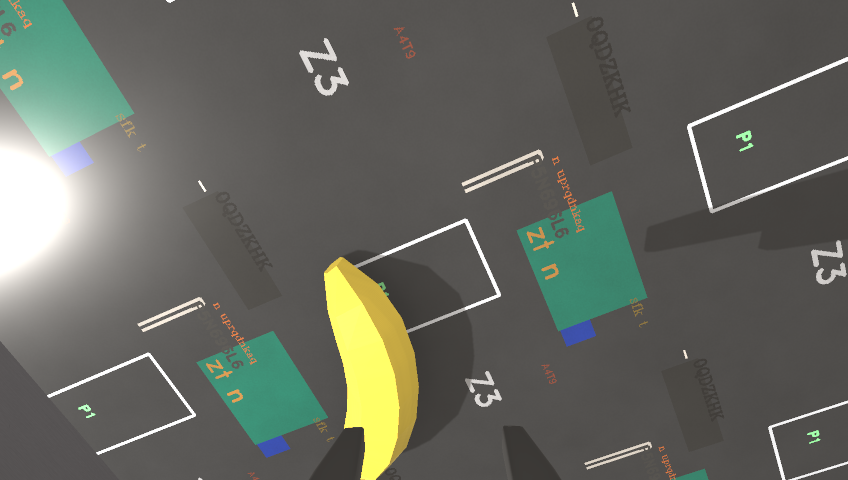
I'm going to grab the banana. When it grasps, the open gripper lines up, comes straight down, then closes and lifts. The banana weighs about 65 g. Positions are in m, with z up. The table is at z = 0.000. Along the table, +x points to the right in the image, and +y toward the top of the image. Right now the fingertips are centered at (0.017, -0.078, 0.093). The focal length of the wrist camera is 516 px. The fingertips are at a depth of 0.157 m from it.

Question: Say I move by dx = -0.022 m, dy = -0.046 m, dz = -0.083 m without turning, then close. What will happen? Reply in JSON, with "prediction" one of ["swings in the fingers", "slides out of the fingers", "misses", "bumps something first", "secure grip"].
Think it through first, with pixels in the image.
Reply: Open fingertips: (342, 392) and (428, 391)
Their height above the table: 0.010 m
Way in: clear.
The fingers overlap it by 0.019 m from their tips.
Width at the pads: 0.033 m
Once gripped, the pads press on it head-on.
Weight: about 65 g
Center of mass: (373, 385), 0.007 m horizontally from the middle of where it's gripped
The pads can hold that.
Answer: {"prediction": "secure grip"}

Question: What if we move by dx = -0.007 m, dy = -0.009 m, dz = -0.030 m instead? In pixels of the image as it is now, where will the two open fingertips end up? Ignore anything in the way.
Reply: (354, 398) and (469, 397)

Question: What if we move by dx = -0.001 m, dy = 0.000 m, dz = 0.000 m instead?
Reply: (361, 438) and (499, 437)
